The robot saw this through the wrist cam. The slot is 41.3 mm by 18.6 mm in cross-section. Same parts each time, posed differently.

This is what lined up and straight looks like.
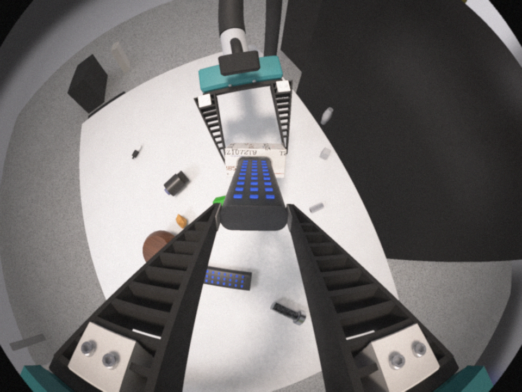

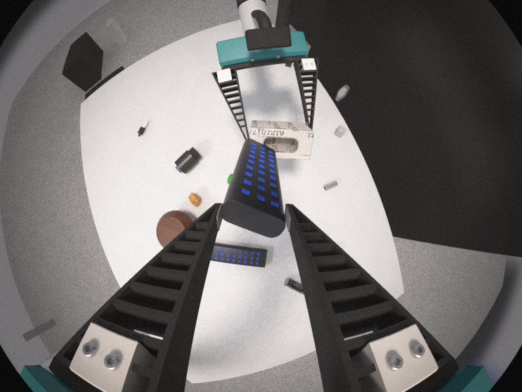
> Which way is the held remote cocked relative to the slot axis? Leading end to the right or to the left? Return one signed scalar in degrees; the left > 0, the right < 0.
-2
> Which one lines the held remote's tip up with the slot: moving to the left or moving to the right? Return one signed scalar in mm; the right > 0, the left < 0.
25.9
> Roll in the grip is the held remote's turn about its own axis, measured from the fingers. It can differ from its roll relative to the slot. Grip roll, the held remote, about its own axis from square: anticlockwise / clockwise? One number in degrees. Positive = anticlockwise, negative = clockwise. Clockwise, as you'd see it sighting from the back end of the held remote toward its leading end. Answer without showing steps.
-25
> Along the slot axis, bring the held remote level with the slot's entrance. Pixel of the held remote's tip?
[259, 149]
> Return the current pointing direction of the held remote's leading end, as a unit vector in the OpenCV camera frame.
[0.02, -0.54, 0.84]

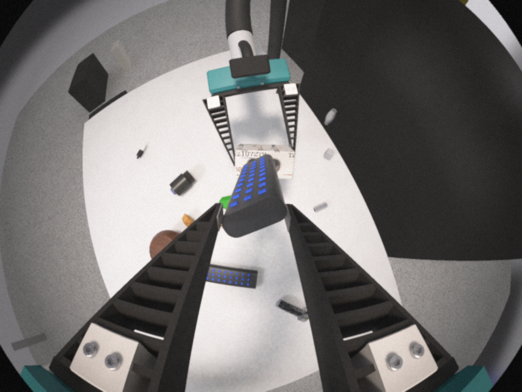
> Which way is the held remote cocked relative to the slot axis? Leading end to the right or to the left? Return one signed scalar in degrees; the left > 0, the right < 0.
-2
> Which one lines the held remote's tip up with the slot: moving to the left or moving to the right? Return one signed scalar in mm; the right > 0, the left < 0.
7.4
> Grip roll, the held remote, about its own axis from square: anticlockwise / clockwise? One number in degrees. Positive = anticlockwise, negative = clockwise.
27
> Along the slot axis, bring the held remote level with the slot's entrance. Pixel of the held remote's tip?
[258, 163]
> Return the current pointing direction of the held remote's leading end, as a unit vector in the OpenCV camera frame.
[0.01, -0.40, 0.92]

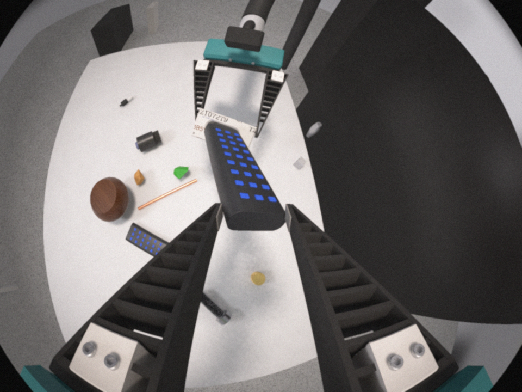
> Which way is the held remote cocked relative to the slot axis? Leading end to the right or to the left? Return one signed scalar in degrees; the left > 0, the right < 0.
17
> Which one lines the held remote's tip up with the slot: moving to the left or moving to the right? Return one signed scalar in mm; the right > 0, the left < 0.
-3.7
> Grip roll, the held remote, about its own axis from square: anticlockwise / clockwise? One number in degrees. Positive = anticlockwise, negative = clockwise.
-25
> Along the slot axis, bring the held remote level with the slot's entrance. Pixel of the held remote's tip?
[224, 132]
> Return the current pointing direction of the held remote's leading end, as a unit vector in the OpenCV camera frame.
[-0.33, -0.67, 0.66]

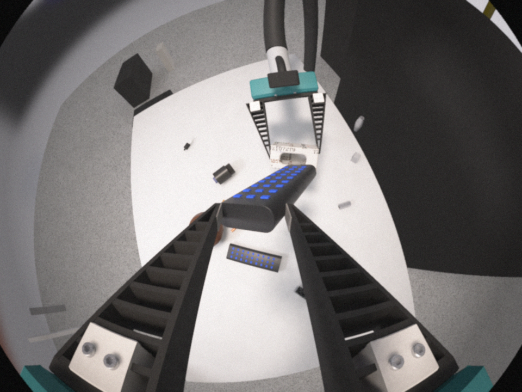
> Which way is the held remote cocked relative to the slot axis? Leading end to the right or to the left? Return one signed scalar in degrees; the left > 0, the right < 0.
-16
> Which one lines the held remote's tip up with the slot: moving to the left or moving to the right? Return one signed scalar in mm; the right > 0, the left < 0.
-8.7
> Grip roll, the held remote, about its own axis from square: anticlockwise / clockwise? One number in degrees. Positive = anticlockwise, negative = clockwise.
9
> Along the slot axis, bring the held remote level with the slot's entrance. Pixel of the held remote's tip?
[298, 159]
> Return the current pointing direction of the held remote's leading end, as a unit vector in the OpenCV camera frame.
[0.44, -0.32, 0.84]

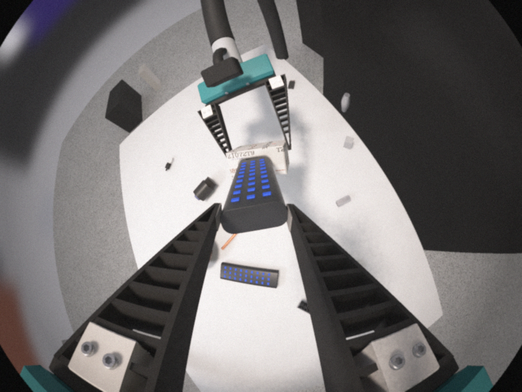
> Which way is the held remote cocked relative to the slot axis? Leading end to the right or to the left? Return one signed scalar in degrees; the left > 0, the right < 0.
13
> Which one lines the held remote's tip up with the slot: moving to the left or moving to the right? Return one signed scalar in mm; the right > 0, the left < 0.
-1.7
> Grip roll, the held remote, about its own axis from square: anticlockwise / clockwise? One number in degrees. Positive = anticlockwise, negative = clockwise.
12
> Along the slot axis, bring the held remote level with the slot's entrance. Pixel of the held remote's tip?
[256, 163]
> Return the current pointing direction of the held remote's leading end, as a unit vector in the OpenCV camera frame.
[-0.03, -0.40, 0.92]

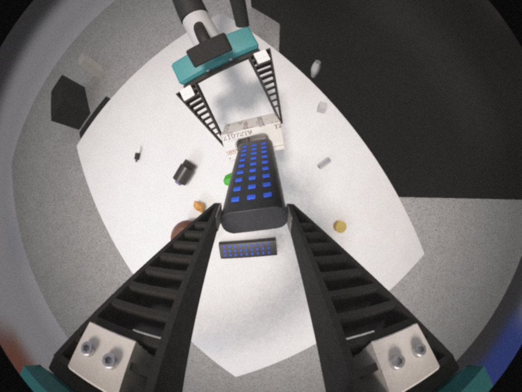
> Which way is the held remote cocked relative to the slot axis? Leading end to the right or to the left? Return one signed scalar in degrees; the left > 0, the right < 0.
-3
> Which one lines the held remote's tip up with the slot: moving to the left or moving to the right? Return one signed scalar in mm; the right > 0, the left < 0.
-2.8
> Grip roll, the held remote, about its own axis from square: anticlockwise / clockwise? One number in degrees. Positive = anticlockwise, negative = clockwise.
11
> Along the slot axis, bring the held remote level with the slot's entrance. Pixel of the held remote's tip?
[255, 143]
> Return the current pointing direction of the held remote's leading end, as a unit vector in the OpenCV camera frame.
[-0.01, -0.57, 0.82]

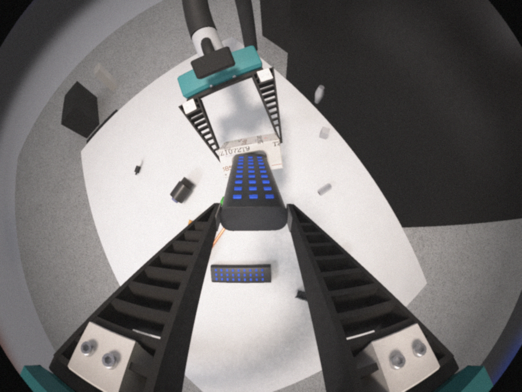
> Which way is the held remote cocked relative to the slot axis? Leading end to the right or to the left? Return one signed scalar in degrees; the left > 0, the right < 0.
2
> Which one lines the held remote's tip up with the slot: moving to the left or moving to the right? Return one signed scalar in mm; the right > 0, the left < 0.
0.3
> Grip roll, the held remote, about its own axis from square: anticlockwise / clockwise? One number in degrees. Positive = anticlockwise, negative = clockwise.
0
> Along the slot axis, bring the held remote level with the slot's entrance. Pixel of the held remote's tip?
[250, 160]
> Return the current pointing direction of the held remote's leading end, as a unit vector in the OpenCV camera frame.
[-0.07, -0.44, 0.89]
